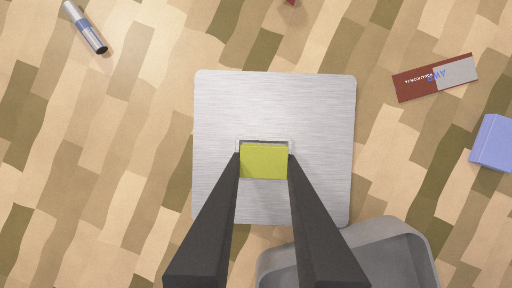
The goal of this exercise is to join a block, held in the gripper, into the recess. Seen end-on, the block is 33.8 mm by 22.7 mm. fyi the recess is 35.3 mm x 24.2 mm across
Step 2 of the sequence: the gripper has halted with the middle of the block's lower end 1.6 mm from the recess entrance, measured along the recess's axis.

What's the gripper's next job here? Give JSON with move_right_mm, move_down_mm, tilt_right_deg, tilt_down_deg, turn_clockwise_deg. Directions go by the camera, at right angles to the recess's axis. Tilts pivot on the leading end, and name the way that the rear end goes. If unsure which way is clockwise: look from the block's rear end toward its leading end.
{"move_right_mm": 0.0, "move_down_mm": -0.1, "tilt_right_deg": 0, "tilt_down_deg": 0, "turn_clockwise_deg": 0}
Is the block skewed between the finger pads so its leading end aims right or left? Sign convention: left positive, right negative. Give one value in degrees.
0
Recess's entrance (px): x=263, y=158
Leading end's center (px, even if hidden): x=263, y=158
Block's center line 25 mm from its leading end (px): x=263, y=162
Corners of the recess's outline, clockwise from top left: x=241, y=142, x=286, y=143, x=284, y=174, x=240, y=172
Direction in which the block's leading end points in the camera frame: [0.01, -0.06, 1.00]
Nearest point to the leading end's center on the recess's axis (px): x=263, y=158
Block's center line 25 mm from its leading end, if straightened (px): x=263, y=162
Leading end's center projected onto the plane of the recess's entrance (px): x=263, y=158
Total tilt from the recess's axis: 0 degrees
